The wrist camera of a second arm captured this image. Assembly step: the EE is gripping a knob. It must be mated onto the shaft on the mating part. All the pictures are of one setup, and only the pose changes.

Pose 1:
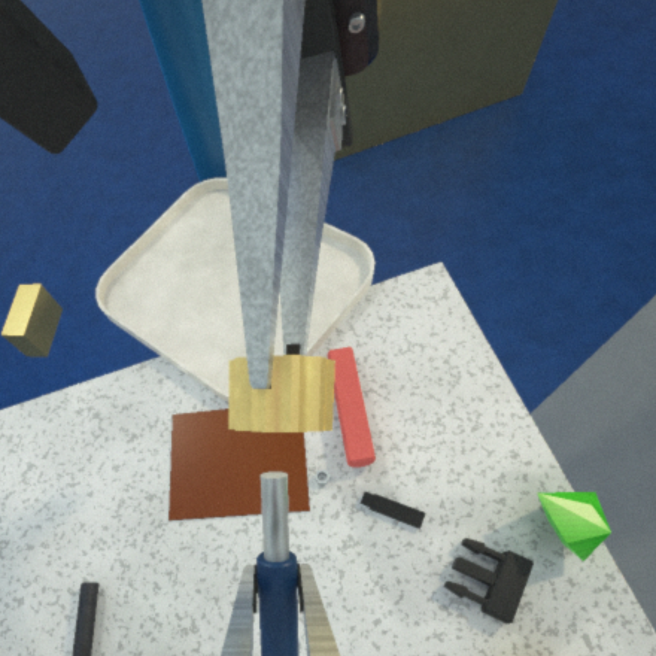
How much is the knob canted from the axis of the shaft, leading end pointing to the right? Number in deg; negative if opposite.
-3
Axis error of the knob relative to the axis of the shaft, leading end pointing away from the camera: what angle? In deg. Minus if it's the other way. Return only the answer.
-5
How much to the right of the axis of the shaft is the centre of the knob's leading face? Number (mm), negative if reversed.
2.5
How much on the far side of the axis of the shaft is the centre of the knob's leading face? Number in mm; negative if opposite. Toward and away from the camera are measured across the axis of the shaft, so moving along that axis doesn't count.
9.3
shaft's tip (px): (273, 475)

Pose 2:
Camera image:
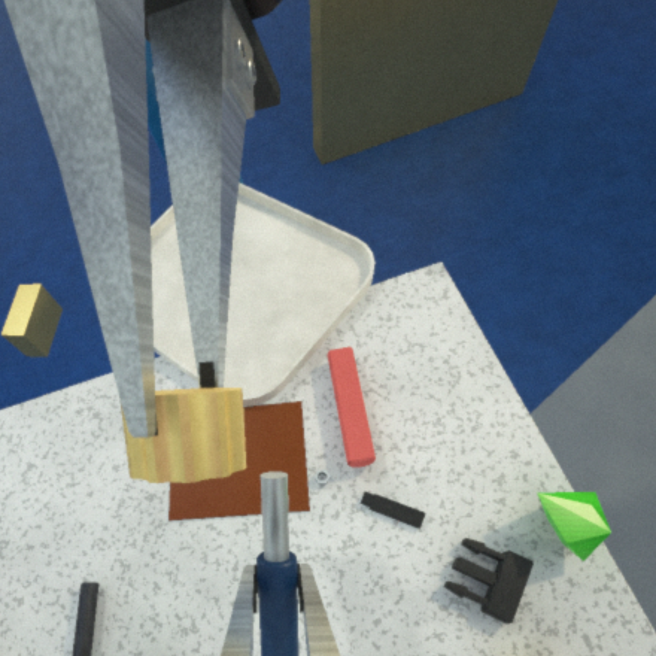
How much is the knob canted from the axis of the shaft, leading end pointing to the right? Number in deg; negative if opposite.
0
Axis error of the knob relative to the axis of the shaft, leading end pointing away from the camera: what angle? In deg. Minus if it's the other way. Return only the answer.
0
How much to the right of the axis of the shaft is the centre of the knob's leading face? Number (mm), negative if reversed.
-24.6
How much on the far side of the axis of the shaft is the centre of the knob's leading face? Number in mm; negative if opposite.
-7.5
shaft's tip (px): (273, 475)

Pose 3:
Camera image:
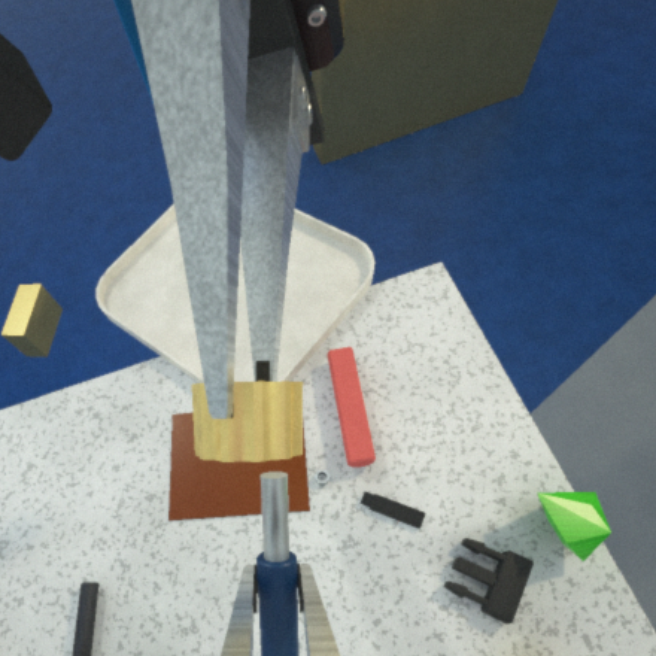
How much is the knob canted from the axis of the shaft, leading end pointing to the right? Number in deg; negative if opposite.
-1
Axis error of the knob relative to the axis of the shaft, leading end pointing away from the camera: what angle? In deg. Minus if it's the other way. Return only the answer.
-3
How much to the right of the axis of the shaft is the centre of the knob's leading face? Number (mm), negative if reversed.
-7.3
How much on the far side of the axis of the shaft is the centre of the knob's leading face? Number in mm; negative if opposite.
2.1
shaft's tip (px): (273, 475)

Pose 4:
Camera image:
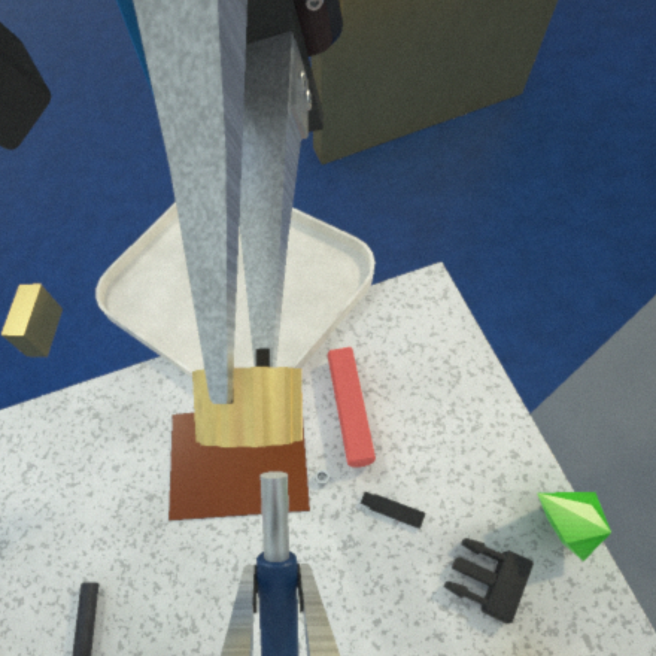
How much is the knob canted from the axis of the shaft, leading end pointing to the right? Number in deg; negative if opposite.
-1
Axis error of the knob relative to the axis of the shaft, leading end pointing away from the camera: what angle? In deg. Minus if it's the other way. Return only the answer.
-3
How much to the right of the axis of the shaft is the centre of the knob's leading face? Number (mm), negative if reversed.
-7.1
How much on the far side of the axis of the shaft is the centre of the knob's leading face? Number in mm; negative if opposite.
4.8
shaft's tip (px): (273, 475)

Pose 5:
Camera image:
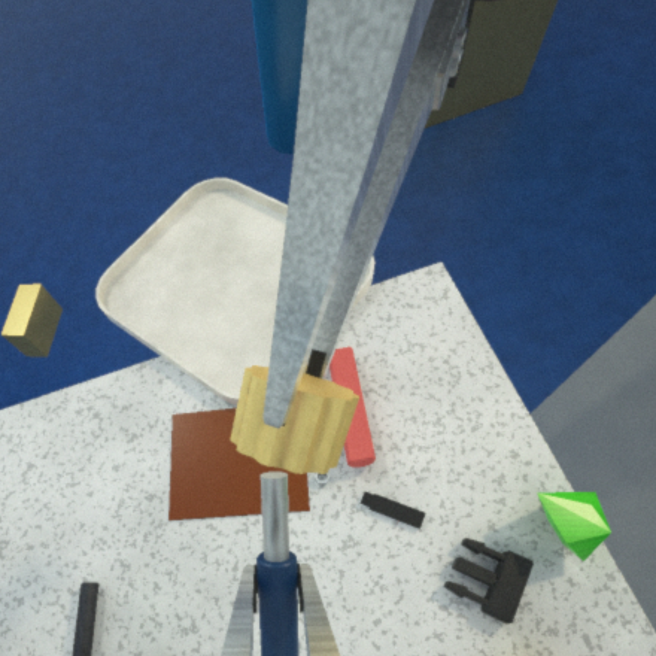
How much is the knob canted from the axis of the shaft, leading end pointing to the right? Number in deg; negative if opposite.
-15
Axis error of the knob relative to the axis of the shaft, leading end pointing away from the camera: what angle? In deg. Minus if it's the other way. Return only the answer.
9
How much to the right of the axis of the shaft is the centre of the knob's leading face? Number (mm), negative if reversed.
3.3
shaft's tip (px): (273, 475)

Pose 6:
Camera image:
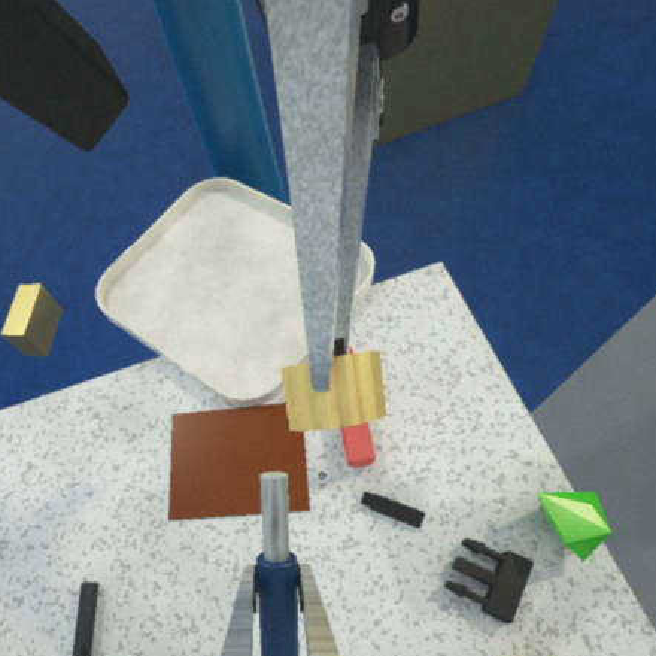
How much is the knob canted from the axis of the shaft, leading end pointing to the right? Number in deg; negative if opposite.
8
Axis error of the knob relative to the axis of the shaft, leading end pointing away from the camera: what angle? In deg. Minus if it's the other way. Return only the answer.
-2
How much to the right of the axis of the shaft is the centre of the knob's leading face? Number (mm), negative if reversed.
20.5
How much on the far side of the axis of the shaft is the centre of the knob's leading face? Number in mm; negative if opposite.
22.2
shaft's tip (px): (273, 475)

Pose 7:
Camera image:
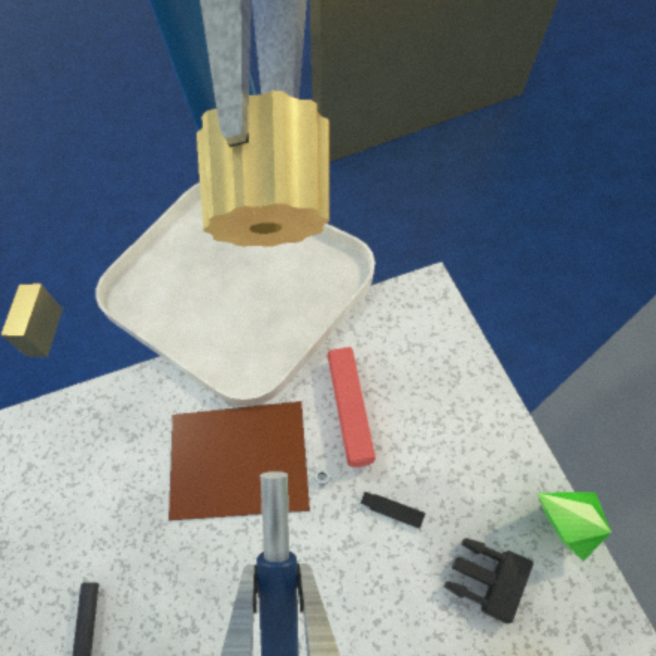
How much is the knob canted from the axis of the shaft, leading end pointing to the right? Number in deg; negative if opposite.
0
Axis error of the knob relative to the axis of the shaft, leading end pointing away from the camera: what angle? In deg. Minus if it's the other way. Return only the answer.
0
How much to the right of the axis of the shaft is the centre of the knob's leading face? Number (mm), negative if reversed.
0.0
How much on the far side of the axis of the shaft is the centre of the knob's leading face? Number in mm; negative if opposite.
0.0
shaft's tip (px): (273, 475)

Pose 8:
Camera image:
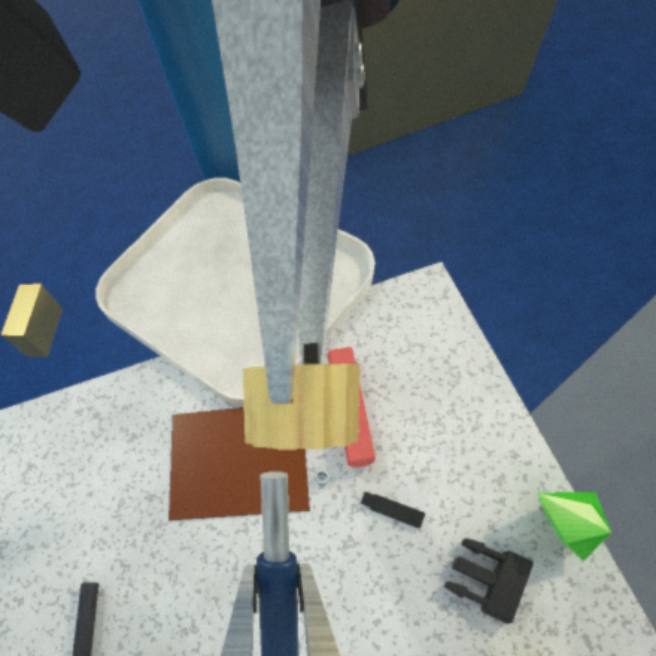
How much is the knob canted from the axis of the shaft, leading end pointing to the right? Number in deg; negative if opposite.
-1
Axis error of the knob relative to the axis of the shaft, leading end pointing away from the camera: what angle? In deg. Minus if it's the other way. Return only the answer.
-2
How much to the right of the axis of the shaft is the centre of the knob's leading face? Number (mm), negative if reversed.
8.3
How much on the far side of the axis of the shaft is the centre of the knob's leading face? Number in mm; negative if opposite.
-1.3
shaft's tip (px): (273, 475)
